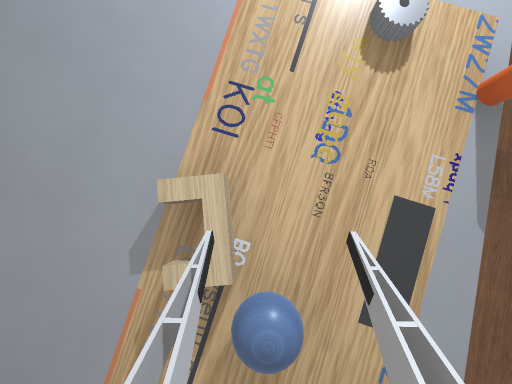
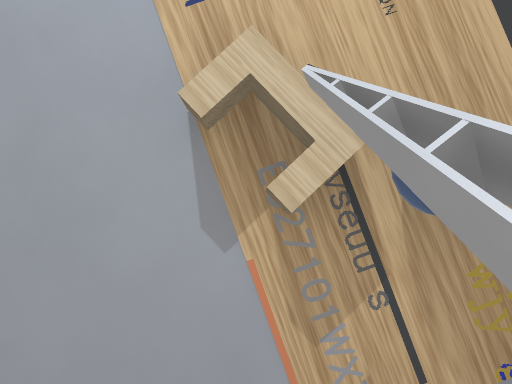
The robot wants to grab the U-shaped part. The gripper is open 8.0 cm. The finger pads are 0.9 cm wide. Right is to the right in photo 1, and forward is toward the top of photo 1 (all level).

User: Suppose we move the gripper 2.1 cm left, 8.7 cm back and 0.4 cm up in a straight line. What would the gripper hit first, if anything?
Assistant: Nothing
